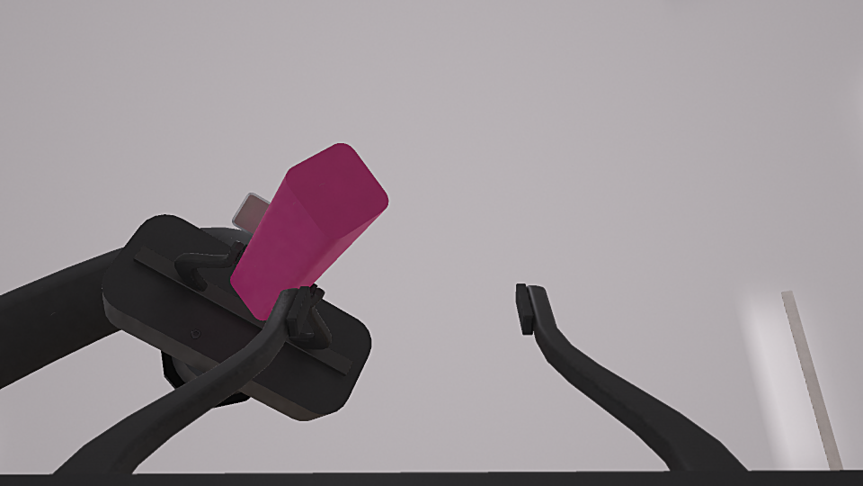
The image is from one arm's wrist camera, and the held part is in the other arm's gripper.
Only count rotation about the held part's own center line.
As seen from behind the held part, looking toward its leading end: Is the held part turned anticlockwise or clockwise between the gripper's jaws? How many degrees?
anticlockwise, 25 deg
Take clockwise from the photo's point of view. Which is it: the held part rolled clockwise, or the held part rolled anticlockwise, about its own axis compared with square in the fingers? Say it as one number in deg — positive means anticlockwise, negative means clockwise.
-25
